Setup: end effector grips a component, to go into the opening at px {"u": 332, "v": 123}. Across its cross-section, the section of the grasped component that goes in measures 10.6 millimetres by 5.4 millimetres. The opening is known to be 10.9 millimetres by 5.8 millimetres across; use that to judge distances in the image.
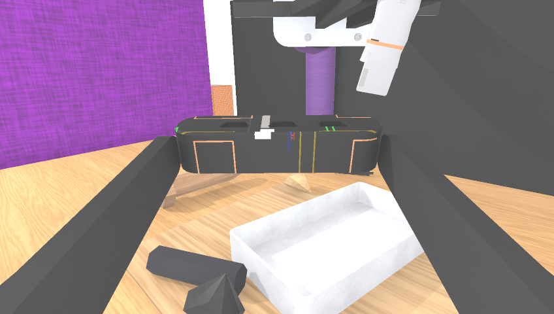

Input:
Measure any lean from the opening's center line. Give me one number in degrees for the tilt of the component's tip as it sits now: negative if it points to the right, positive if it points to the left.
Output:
+11°

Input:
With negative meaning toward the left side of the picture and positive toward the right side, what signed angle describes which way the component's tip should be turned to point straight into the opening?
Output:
+11°

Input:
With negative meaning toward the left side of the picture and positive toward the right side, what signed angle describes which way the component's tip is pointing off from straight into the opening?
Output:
-11°

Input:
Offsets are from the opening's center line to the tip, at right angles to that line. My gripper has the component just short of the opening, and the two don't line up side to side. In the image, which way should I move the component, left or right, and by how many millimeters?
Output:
Left, 11 mm
